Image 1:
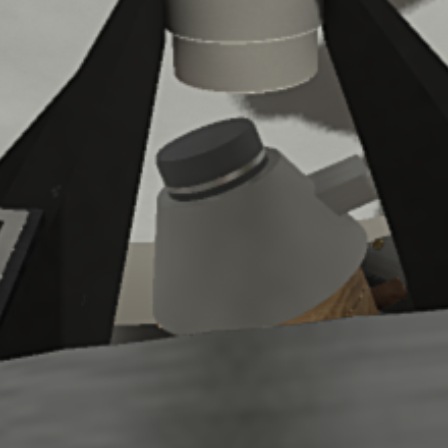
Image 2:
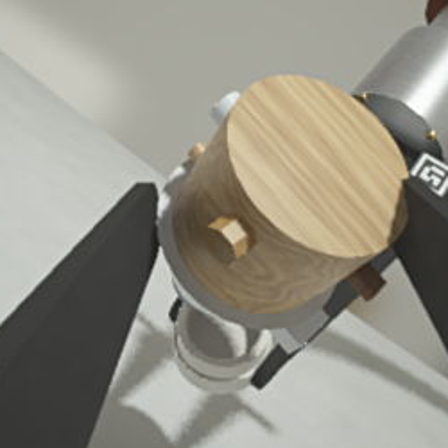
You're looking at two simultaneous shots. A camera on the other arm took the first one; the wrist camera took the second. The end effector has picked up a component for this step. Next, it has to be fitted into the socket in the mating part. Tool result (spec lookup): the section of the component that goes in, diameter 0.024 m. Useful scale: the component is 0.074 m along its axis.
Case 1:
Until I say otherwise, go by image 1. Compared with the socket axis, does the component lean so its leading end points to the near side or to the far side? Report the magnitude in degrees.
Far side, 7°
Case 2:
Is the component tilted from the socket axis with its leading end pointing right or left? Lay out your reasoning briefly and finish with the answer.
Leading end at (203, 138)
50 mm back along its center line: (276, 312)
If it were straight, that would be at (210, 310)
The difference has a component of 65.5 px right
At about 4.05 px/mm, that's 65.5 / 4.05 = 16.2 mm
Its back end leans asin(16.2 / 50) = 19° that way, so its leading end points left
Answer: Left
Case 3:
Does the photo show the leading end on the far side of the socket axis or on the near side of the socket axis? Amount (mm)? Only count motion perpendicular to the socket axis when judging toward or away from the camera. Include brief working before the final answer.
Image 1: leading end at (203, 138), socket at (246, 70)
Image 2: leading end at (206, 280), socket at (224, 323)
Let g be the gap along the axis, d the offset away from image 1's camera, and s the offset to the right in image 1
s ≈ -10.1 mm
In image 1 it looks 15.3 mm out along the axis: 0.96 g - 0.3 d - 0.01 s = 15.3
In image 2 it looks 12.9 mm out along the axis: 0.43 g - 0.75 d - 0.5 s = 12.9
Solving: g = 15.3 mm, d = -1.7 mm
Answer: Near side, 1.7 mm
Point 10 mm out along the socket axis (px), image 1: (247, 112)
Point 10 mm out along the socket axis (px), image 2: (226, 310)
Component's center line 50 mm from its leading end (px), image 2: (277, 209)
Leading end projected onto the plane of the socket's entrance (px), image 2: (205, 302)
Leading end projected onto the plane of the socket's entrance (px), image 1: (200, 74)
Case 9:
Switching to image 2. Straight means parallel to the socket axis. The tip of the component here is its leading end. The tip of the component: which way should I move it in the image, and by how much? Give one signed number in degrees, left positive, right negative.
-19°
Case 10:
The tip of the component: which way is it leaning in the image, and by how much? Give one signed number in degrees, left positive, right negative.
19°
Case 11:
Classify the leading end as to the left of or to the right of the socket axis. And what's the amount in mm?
Left, 7.1 mm
